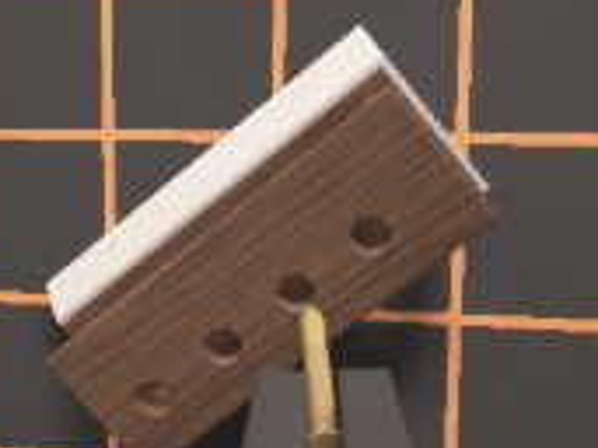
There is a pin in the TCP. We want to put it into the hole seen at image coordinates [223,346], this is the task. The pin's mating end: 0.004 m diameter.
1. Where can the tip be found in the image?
x=309, y=306
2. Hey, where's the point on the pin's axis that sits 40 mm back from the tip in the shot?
x=322, y=411
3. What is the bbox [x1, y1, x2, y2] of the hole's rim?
[205, 330, 240, 362]
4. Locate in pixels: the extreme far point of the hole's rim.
x=222, y=362
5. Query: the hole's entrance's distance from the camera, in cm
20.3 cm
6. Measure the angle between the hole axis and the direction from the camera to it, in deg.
25 degrees
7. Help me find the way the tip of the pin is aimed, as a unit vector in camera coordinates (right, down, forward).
[0.07, -0.33, 0.94]
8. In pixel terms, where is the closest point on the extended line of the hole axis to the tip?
x=222, y=352
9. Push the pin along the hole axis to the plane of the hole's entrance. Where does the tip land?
x=309, y=302
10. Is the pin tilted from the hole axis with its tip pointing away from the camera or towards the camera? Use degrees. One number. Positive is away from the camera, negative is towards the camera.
0
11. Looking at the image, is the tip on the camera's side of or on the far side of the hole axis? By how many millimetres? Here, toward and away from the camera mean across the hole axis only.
camera's side, 10.2 mm
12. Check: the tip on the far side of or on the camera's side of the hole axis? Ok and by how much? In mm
camera's side, 10.2 mm
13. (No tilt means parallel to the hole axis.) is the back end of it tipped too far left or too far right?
right
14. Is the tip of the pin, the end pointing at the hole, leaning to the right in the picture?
No
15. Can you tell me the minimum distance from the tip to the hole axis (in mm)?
18.8 mm
